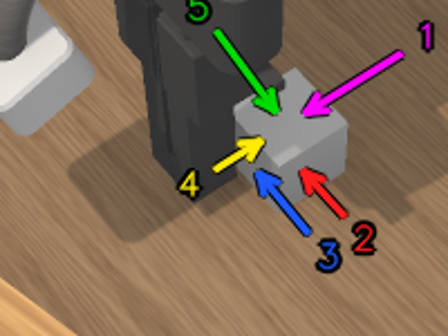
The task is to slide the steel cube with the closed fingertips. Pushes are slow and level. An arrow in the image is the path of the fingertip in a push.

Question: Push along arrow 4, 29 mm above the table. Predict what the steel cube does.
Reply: It slides along with almost no turn.
